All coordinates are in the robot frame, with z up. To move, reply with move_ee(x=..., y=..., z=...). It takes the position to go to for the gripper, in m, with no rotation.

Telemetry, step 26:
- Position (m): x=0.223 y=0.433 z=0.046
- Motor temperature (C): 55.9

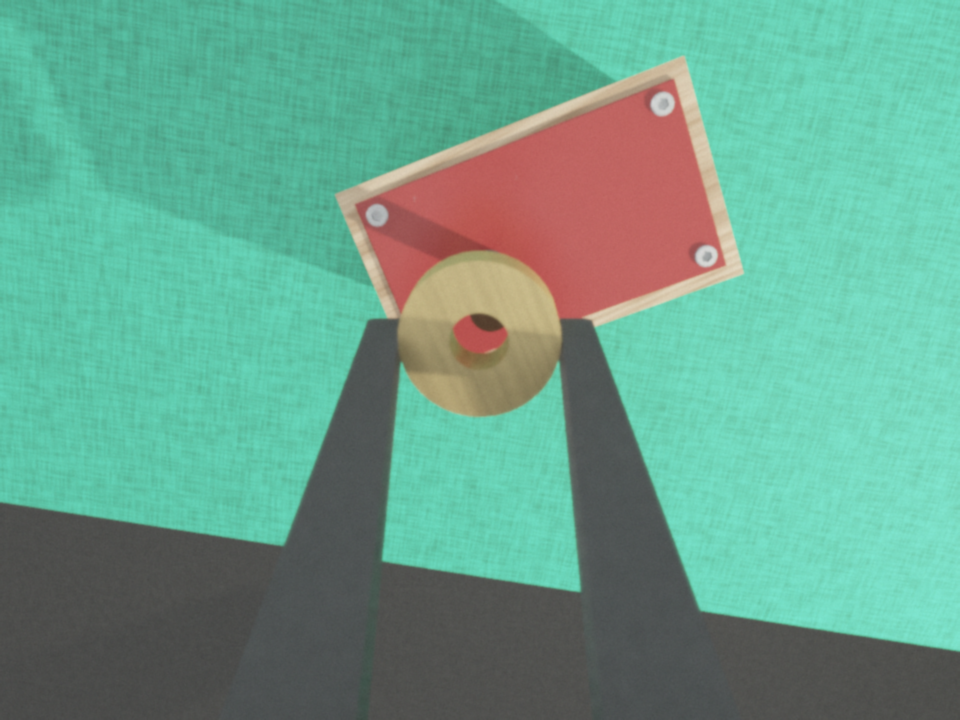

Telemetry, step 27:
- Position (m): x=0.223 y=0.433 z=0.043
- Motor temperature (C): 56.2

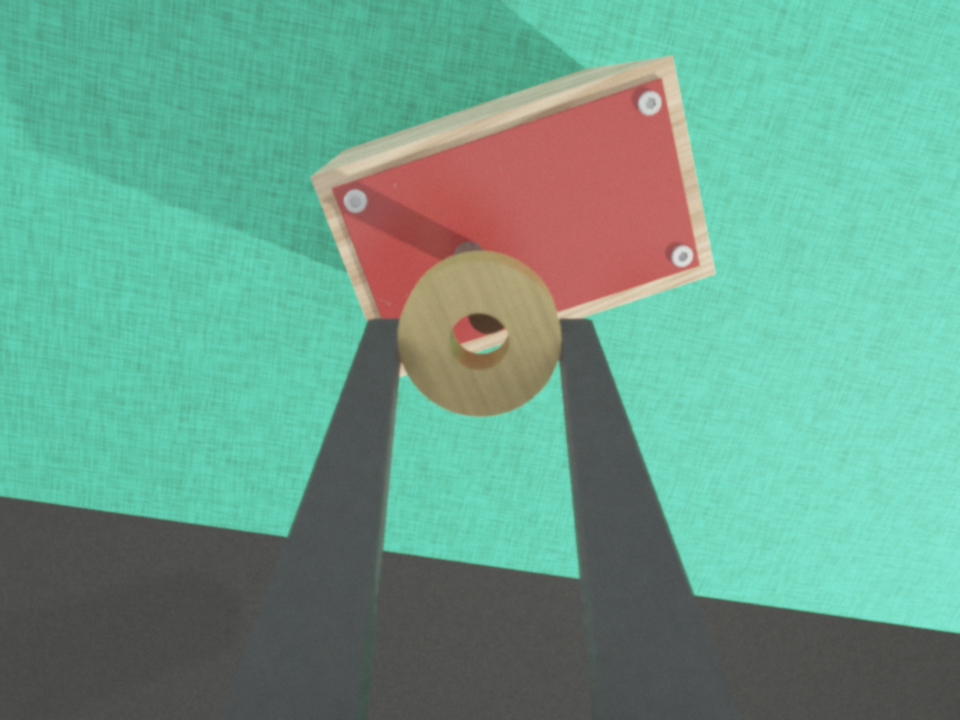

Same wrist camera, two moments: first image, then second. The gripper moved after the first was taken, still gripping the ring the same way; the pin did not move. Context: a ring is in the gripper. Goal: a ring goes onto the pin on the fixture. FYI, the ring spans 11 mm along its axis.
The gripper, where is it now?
x=0.223 y=0.433 z=0.043

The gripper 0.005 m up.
move_ee(x=0.223, y=0.433, z=0.048)
